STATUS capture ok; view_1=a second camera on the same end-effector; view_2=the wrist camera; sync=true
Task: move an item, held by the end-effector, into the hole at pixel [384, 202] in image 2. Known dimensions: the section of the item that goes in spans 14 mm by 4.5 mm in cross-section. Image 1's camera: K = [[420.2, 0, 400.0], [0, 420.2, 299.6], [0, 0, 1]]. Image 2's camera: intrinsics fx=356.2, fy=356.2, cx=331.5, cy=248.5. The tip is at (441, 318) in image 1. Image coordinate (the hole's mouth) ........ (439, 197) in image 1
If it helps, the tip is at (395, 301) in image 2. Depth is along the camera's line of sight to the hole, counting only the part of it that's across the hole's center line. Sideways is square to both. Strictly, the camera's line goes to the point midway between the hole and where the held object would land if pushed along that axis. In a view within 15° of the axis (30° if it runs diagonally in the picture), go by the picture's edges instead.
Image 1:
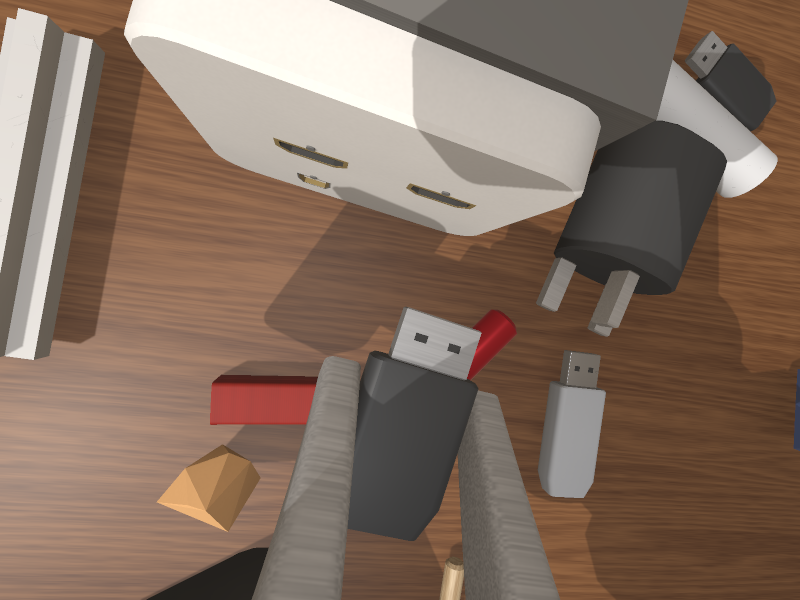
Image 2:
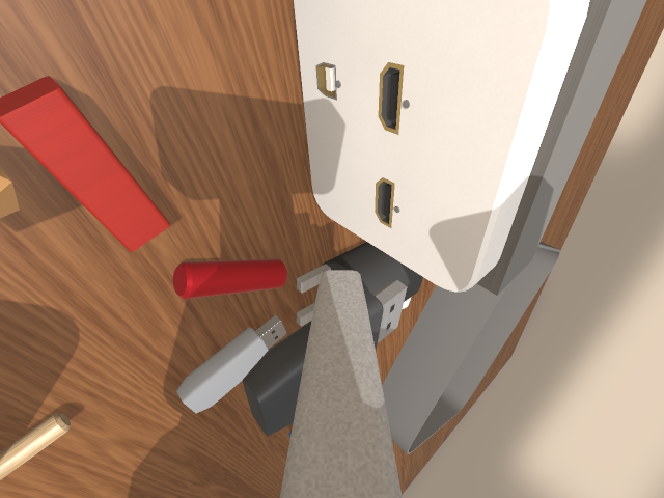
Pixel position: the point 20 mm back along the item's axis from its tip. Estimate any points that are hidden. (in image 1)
(405, 427)
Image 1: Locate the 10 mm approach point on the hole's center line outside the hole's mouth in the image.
(428, 237)
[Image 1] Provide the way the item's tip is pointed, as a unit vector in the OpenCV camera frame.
[0.31, -0.95, 0.03]
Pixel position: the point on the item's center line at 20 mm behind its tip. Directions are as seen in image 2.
(330, 351)
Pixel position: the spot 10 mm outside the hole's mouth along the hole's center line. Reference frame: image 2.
(361, 215)
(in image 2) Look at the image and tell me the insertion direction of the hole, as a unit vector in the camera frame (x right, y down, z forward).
[0.74, -0.47, 0.48]
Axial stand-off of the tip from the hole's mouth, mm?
28.3 mm
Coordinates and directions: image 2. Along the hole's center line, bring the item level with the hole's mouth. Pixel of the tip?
(465, 244)
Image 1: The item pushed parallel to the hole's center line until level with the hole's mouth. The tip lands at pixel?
(483, 163)
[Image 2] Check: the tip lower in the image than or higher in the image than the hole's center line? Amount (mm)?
lower, 23.3 mm
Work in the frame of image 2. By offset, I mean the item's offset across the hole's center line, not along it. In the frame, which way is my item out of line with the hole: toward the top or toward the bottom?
bottom
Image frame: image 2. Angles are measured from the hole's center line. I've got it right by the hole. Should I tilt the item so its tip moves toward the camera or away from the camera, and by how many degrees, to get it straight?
Tip toward the camera, 2°
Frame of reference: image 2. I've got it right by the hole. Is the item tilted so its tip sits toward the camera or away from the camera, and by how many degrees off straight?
Tip away from the camera, 2°
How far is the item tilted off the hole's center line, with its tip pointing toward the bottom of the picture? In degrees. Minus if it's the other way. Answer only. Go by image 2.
2
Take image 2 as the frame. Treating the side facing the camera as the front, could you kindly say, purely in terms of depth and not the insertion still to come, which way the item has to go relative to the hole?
Toward the back
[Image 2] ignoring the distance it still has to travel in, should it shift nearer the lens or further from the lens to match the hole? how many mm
further from the lens, 17.0 mm
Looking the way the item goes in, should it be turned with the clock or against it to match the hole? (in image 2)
Against it
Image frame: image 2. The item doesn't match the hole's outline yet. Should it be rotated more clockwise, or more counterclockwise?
It should be rotated more counterclockwise.
